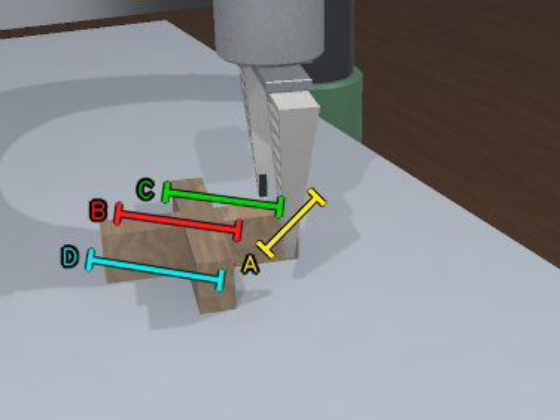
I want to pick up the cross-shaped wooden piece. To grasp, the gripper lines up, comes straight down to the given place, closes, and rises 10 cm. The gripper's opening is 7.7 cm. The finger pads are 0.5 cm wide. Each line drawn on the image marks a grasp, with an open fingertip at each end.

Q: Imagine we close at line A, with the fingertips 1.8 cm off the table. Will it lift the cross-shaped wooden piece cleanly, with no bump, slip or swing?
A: No
